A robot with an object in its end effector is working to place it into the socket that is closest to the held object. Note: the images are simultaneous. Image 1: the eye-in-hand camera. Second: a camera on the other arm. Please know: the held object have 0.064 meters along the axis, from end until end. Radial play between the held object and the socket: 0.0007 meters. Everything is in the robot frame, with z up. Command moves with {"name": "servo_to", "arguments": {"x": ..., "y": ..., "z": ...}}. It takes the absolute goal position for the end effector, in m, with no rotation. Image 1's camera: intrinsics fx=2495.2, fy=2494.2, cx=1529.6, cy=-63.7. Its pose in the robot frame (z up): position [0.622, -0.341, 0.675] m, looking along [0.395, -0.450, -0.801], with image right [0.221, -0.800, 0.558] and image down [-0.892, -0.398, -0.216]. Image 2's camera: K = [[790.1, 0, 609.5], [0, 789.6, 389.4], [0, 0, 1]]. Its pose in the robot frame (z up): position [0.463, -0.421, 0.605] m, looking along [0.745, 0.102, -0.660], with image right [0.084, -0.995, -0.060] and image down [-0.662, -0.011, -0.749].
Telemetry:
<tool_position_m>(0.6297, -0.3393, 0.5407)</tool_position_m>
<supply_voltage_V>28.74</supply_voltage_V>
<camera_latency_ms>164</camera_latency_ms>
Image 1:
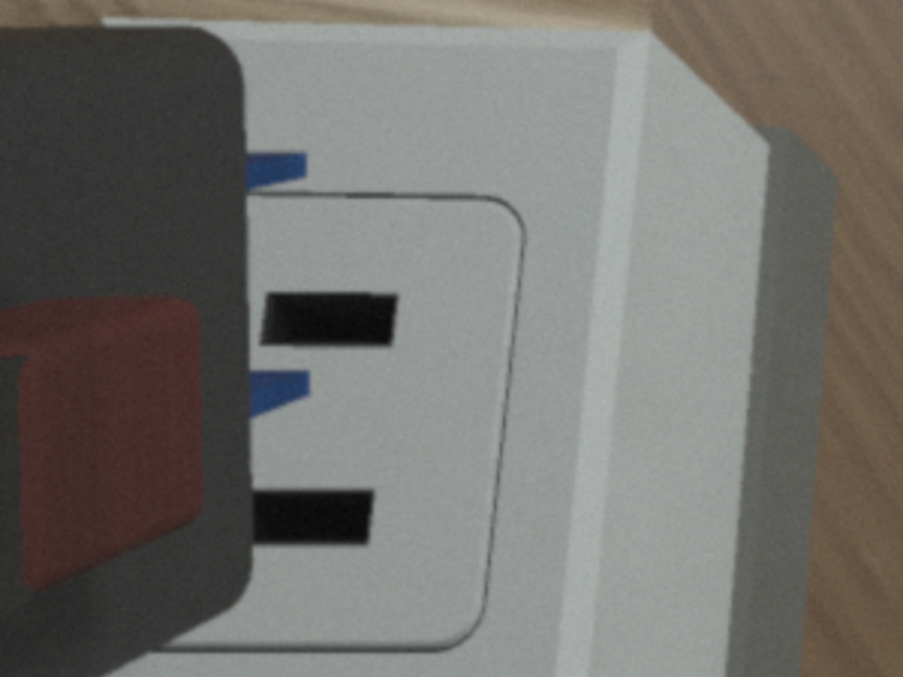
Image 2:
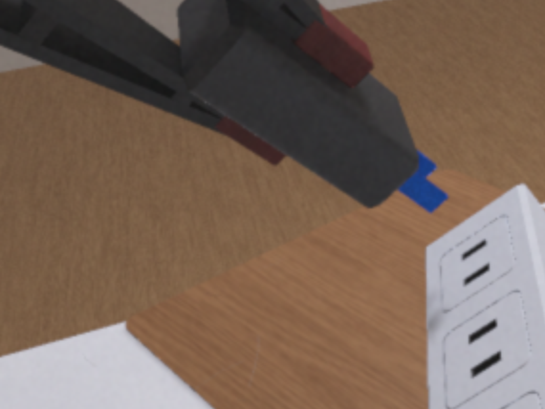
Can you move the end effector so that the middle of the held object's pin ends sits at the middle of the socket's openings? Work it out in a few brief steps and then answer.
Now at (0.6297, -0.3393, 0.5407)
Move by (-0.0048, -0.0084, -0.0190)
x: 0.6297 - 0.0048 = 0.6249
y: -0.3393 - 0.0084 = -0.3477
z: 0.5407 - 0.0190 = 0.5217
=> {"name": "servo_to", "arguments": {"x": 0.6249, "y": -0.3477, "z": 0.5217}}
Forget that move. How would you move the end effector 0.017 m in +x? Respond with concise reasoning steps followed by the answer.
Now at (0.6297, -0.3393, 0.5407)
Move by (0.0170, 0.0000, 0.0000)
x: 0.6297 + 0.0170 = 0.6467
y: -0.3393 + 0.0000 = -0.3393
z: 0.5407 + 0.0000 = 0.5407
=> {"name": "servo_to", "arguments": {"x": 0.6467, "y": -0.3393, "z": 0.5407}}
